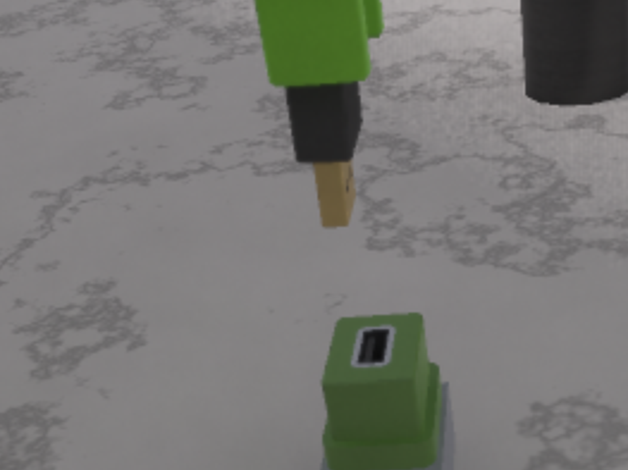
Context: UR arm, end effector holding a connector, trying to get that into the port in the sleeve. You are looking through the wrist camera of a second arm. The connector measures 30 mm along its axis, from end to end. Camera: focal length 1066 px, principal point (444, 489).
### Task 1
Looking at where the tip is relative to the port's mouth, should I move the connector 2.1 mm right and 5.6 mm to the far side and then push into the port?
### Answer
Not yet. Tilt the connector's top 2 deg left, pivoting on its tip. Then make that move, and guide it straight in.
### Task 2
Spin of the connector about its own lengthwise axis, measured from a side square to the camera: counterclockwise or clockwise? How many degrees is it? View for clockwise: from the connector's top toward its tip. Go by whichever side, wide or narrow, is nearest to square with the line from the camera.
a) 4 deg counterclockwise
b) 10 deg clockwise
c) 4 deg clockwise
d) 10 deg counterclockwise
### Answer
b
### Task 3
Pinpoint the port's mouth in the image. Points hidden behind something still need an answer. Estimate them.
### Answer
(373, 346)
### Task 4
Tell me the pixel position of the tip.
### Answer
(339, 212)
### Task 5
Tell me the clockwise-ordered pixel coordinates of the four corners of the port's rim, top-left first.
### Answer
(363, 330), (389, 328), (383, 362), (356, 364)
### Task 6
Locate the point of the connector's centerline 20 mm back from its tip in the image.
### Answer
(324, 93)
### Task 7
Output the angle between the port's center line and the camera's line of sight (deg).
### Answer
60 deg
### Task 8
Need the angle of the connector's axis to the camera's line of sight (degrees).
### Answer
66 deg
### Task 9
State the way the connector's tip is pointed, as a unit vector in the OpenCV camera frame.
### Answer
[0.06, 0.77, 0.63]
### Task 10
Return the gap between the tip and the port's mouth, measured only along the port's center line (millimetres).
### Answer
30.0 mm
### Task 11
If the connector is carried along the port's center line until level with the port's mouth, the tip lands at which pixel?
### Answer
(365, 362)
